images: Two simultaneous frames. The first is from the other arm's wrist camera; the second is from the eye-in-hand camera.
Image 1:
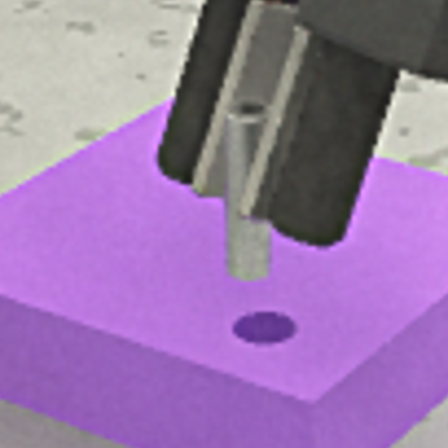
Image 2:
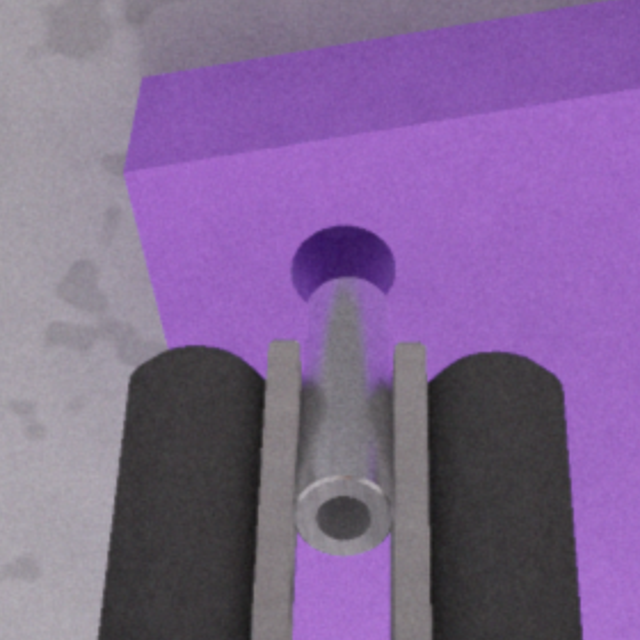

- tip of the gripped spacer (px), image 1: (249, 268)
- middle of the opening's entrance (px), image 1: (264, 328)
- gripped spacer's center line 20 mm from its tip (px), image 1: (249, 126)
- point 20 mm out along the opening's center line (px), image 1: (262, 189)
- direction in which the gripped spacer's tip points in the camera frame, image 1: [-0.03, 0.84, 0.55]
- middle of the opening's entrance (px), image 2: (343, 270)
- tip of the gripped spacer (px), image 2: (348, 313)
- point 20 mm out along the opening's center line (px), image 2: (351, 428)
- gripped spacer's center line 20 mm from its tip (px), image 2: (344, 492)
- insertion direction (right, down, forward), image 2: [-0.04, -0.40, 0.91]
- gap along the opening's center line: 9.9 mm
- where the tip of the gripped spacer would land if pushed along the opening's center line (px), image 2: (344, 242)
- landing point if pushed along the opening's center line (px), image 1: (250, 335)
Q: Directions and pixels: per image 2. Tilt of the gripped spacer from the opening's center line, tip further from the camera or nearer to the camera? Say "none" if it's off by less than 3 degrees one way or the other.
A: none
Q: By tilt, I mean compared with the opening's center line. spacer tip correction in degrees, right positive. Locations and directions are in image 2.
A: -2
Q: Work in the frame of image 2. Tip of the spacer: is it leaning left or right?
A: Right.
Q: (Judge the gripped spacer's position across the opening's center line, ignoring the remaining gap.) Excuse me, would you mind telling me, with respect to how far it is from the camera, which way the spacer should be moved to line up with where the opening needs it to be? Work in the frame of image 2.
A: Farther from the camera
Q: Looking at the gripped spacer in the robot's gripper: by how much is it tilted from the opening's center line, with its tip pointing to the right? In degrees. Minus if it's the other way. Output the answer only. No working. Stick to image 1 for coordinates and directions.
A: -1
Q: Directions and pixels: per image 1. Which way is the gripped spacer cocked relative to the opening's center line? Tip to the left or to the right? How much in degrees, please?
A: left, 1 degree
